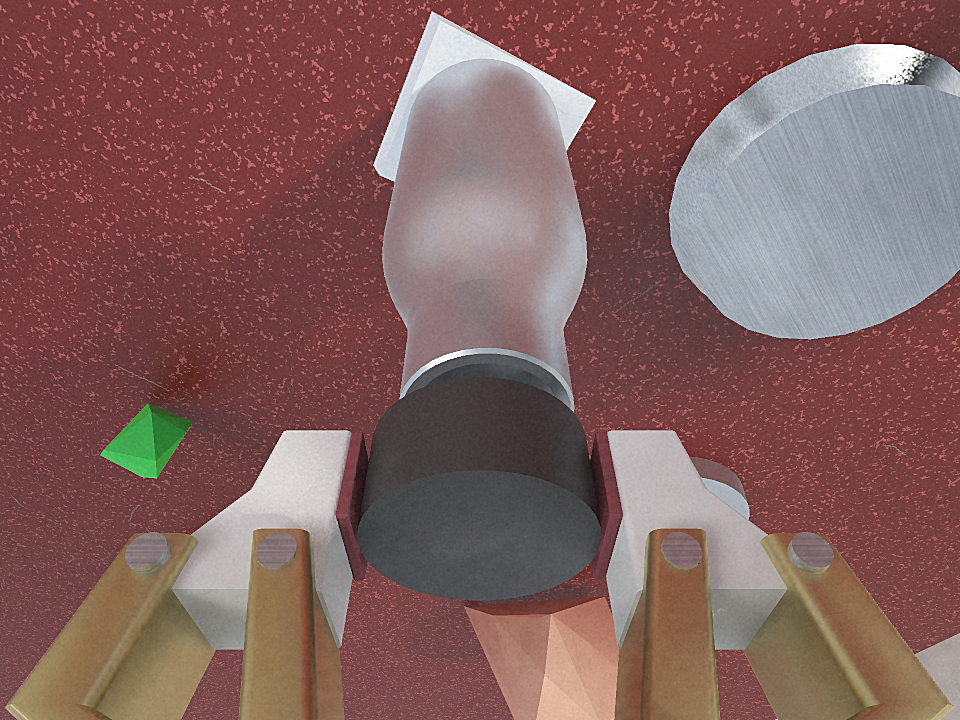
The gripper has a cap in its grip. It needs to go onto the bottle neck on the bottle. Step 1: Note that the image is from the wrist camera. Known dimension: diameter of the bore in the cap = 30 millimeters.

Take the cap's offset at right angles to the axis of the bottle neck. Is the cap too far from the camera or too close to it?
Too far from the camera, by 1.2 mm.
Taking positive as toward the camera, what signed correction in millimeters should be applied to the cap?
+1.2 mm
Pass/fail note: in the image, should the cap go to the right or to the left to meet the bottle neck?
To the right
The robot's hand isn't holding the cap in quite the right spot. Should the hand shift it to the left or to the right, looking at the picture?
It should shift it to the right.
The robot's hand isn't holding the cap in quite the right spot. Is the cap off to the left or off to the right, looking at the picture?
It's off to the left.
